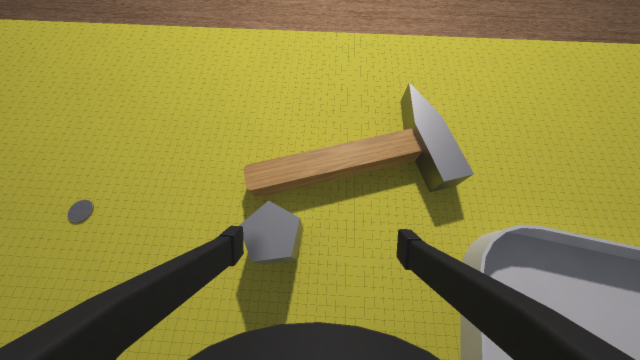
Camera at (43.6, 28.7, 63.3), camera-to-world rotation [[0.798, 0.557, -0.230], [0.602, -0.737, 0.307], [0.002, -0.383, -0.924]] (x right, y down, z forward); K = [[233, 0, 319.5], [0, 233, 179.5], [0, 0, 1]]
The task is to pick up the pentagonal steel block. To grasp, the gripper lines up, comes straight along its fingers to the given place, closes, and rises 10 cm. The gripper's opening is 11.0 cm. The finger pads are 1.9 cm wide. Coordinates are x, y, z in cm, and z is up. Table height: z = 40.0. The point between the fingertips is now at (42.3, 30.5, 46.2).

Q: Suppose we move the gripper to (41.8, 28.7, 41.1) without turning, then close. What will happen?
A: A finger catches its edge, and pushes it aside.

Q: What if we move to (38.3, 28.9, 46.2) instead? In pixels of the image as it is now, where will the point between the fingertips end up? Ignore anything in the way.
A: (263, 227)

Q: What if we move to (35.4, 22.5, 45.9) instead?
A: (171, 275)

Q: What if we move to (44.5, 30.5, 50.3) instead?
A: (353, 257)

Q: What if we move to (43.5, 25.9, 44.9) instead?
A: (293, 310)

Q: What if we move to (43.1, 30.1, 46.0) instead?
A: (325, 253)

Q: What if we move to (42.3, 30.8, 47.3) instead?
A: (322, 236)
